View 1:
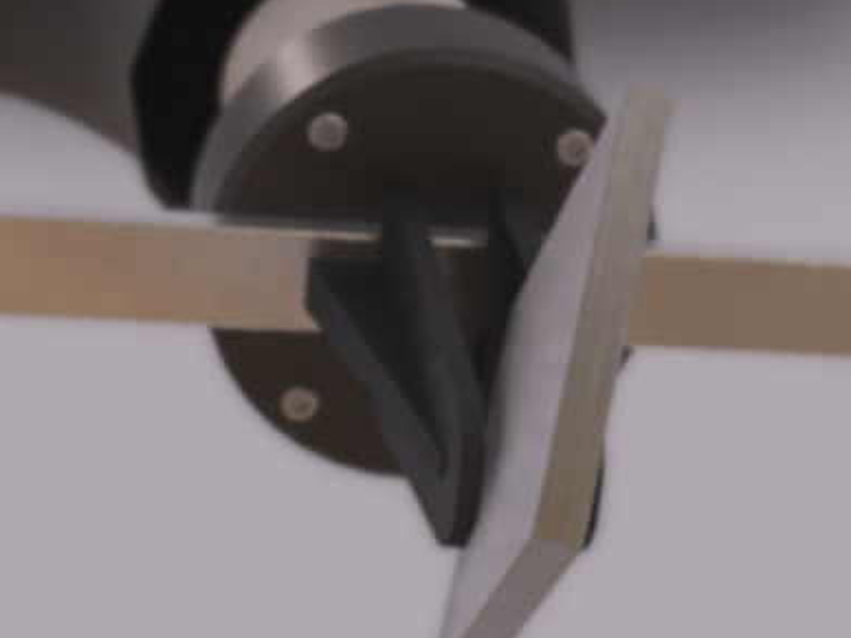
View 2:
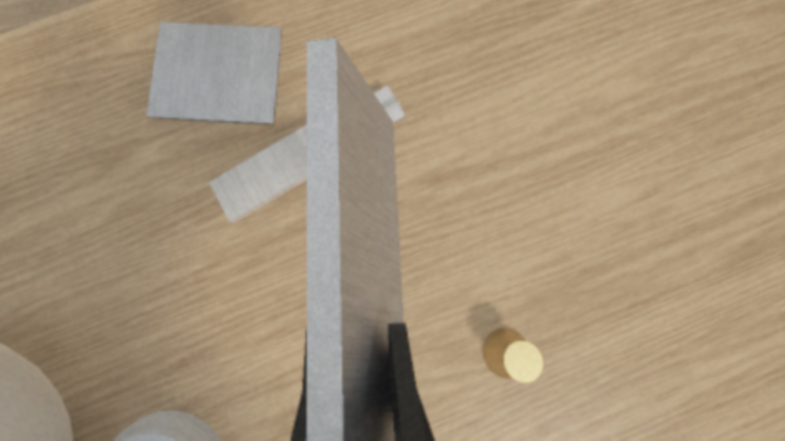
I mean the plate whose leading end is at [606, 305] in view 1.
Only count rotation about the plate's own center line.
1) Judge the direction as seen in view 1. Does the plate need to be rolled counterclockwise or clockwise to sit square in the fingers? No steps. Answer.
counterclockwise
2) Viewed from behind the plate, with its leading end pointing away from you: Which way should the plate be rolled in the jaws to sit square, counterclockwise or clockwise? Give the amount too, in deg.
14 degrees clockwise
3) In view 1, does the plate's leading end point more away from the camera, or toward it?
toward
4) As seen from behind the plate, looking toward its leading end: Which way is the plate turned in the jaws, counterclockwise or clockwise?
counterclockwise
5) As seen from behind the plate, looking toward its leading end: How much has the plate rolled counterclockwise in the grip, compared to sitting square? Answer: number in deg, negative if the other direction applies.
14
